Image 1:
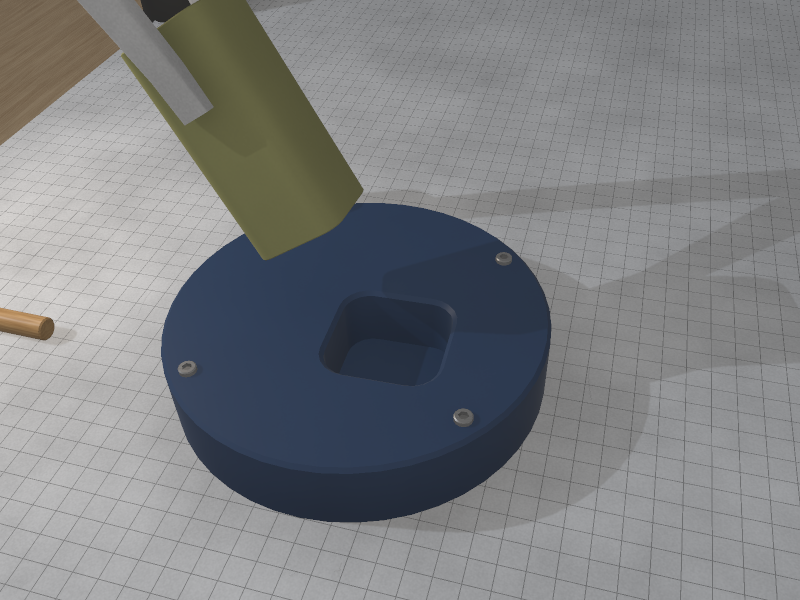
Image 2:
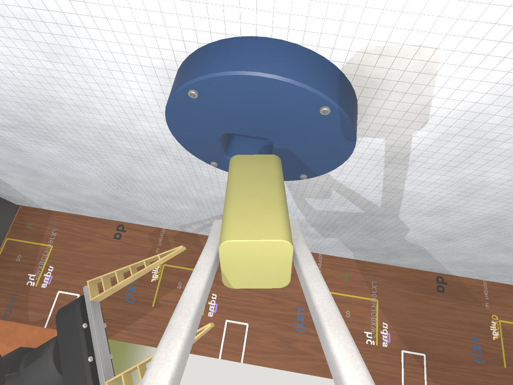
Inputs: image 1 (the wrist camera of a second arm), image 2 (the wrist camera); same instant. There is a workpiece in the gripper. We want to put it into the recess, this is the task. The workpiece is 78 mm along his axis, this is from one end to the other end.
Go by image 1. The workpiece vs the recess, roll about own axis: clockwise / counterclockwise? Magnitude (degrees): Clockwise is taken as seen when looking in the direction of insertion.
counterclockwise, 2°
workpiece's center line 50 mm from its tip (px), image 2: (255, 226)
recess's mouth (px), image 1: (389, 335)
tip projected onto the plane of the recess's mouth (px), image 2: (263, 132)
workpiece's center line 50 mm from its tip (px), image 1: (230, 96)
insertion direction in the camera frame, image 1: [0.03, 0.75, 0.67]
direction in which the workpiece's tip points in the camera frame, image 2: [-0.01, -0.59, 0.81]
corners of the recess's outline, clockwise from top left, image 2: (219, 132), (273, 140), (271, 165), (224, 158)
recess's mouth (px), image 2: (247, 150)
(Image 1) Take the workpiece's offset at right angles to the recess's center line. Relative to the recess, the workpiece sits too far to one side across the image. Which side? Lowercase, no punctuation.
left
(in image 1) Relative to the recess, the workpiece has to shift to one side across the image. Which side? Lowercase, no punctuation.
right
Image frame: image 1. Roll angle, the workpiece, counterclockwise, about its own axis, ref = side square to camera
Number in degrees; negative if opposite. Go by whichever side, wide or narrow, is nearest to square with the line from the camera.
-32
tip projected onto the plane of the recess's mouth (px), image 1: (324, 300)
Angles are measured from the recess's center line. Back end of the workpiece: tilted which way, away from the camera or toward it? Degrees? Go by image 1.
Away from the camera, 21°
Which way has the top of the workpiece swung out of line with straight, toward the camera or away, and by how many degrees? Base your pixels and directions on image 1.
Away from the camera, 21°
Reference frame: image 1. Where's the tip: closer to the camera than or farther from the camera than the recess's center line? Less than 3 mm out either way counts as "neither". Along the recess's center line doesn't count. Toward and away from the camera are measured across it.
farther
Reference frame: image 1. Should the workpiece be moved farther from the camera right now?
No
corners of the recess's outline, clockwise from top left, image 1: (350, 289), (457, 305), (433, 387), (315, 367)
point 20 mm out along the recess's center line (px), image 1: (386, 292)
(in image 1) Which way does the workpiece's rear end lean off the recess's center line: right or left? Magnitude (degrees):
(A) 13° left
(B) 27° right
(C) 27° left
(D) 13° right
C
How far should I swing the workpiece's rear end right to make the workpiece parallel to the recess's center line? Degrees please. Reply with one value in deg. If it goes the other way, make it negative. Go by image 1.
27
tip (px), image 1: (314, 224)
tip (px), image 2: (255, 176)
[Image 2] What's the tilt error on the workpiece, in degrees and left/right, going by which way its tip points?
5° left
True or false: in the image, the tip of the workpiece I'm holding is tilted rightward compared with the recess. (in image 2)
False
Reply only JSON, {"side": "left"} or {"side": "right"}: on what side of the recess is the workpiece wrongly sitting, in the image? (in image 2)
{"side": "right"}
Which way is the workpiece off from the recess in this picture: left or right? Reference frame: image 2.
right
